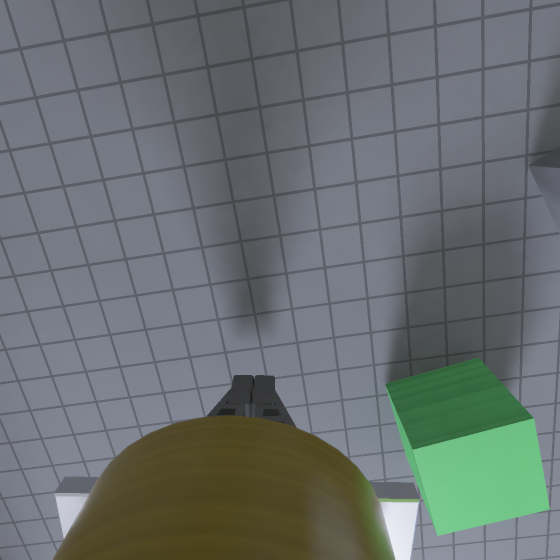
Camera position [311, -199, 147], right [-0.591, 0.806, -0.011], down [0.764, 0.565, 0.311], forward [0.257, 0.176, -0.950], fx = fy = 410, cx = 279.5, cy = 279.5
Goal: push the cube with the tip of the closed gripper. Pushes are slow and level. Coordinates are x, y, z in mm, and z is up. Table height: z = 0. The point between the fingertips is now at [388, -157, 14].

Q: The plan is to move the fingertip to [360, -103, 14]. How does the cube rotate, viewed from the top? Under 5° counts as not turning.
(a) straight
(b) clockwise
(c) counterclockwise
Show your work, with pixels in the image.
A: The push goes from [254, 390] to [413, 412].
In the image, it goes mostly right.
The center of mass is at [459, 440]. Projected to the push's height, it's at [453, 430].
The push's line passes above the center of mass.
Pushing right, above the center of mass, turns it clockwise.
Answer: b
